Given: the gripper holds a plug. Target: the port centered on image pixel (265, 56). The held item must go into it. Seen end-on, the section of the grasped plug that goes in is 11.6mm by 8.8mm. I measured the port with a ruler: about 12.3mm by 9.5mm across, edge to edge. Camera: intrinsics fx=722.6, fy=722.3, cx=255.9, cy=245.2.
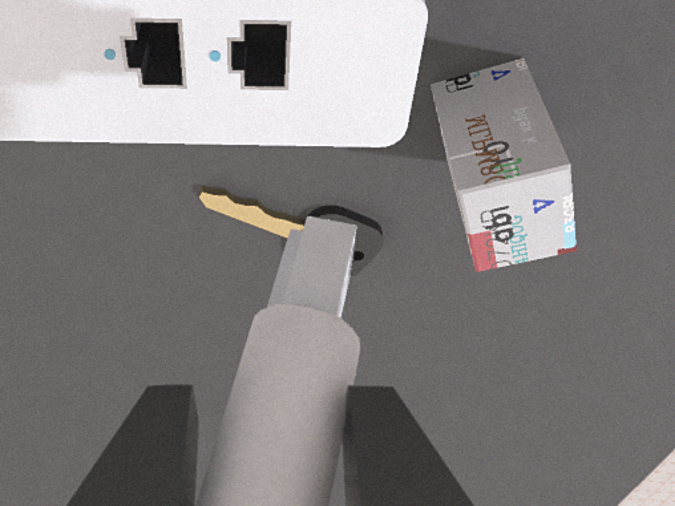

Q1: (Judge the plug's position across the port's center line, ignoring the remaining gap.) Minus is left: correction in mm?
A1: -9.3 mm
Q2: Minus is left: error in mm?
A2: 9.3 mm
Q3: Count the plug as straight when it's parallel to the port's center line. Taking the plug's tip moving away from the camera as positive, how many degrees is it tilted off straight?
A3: -6.6°
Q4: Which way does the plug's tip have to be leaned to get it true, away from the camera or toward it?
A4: Away
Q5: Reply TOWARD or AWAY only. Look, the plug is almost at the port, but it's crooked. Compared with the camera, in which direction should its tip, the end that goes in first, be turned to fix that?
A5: AWAY
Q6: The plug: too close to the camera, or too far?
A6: Too far
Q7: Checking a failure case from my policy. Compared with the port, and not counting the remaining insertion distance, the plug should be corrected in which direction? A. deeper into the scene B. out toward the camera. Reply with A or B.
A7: B
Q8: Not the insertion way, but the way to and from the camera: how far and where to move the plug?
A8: 4.8 mm closer to the camera
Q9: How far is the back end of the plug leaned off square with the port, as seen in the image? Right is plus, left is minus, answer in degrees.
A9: -14.0°
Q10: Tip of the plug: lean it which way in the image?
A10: Left
